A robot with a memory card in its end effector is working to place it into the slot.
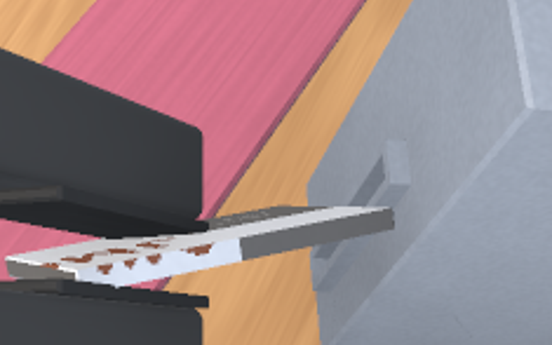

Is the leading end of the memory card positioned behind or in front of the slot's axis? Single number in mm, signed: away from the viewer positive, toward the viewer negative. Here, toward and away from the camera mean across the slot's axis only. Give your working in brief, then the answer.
Leading end at (332, 216), slot at (345, 221)
Gap along the axis ≈ 3.1 mm
Pushed straight in, it lands at (360, 217)
Its miss has a component of 14.7 px toward the viewer
Scale that way ≈ 2.99 px/mm
Offset = 14.7 / 2.99 = 4.9 mm
Answer: -4.9

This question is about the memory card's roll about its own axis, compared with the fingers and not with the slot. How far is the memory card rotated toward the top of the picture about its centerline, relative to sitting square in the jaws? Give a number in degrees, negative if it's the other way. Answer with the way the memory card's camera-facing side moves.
-8

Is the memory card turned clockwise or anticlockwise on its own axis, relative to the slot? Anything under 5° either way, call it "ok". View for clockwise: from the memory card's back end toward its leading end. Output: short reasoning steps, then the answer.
Across its leading end, its midline runs from (331, 206) to (334, 225)
Matched to the slot, that would run from (329, 207) to (336, 224)
So it's rolled about 29° clockwise
Answer: clockwise

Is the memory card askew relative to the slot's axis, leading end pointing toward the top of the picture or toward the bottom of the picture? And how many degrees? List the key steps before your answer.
Leading end at (332, 216)
30 mm back along its center line: (59, 270)
If it were straight, that would be at (41, 196)
The difference has a component of 70.3 px toward the bottom of the picture
At about 10.5 px/mm, that's 70.3 / 10.5 = 6.7 mm
Its back end leans asin(6.7 / 30) = 13° that way, so its leading end points toward the top of the picture
Answer: 13° up

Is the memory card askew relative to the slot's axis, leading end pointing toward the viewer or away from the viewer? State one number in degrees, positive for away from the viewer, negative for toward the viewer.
12

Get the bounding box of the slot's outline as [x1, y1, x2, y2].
[312, 154, 385, 279]

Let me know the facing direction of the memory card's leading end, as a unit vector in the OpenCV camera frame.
[0.86, -0.23, 0.46]
